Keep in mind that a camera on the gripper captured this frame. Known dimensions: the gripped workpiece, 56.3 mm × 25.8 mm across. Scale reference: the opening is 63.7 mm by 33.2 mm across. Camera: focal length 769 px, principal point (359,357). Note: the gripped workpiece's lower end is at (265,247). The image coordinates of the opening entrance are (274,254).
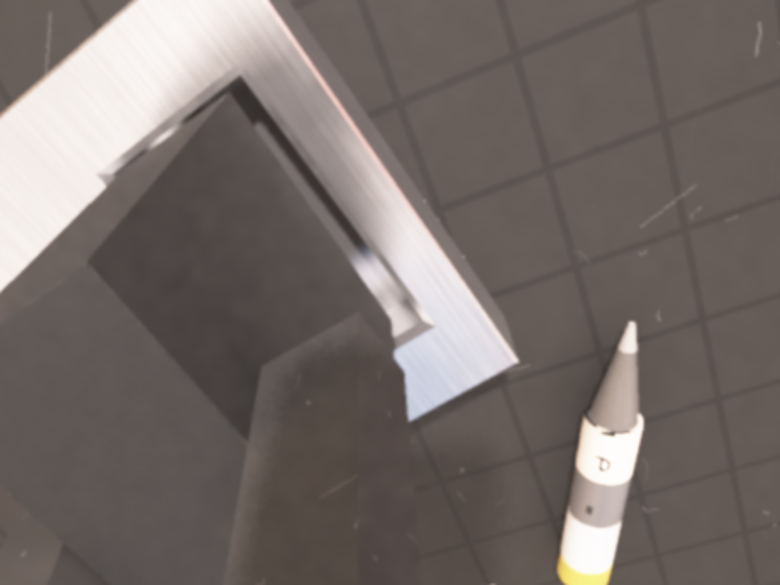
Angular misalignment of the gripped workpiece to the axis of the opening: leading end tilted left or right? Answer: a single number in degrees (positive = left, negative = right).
-1
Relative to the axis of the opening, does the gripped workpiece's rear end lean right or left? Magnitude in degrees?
left, 1 degree
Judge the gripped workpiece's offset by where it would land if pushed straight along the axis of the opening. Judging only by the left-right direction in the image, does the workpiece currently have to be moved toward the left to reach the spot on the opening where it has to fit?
No
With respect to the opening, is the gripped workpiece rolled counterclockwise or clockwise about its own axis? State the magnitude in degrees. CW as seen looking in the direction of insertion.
clockwise, 1 degree
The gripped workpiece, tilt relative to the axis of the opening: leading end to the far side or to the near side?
far side
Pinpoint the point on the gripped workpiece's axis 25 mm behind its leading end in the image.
(248,298)
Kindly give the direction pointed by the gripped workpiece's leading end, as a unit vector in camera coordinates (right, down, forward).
[0.01, -0.49, 0.87]
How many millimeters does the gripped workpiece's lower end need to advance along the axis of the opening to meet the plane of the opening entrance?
2.5 mm
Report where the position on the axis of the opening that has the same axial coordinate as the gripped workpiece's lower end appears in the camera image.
(273,259)
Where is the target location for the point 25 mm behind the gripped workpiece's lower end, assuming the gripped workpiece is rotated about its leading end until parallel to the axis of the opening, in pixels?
(249,303)
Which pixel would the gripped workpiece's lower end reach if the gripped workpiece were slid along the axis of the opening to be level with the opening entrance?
(266,242)
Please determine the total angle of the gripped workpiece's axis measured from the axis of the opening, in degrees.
2 degrees
